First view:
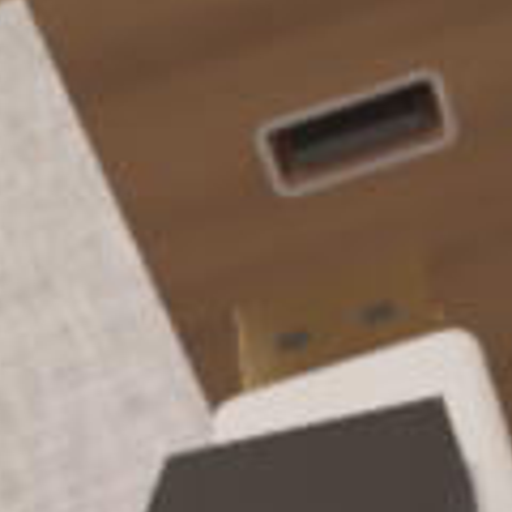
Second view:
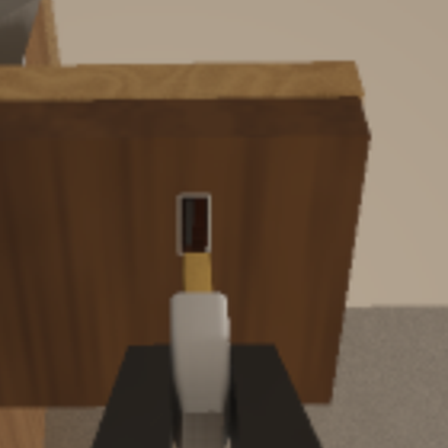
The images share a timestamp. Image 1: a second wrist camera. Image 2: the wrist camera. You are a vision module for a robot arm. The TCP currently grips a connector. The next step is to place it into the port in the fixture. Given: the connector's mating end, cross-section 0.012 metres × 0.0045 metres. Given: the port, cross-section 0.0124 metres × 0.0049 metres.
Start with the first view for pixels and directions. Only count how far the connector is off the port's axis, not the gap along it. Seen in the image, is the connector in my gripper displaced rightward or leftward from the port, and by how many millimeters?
Leftward, 3.6 mm
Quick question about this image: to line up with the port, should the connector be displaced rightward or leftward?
It should be displaced rightward.
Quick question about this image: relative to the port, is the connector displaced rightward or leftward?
It's displaced leftward.
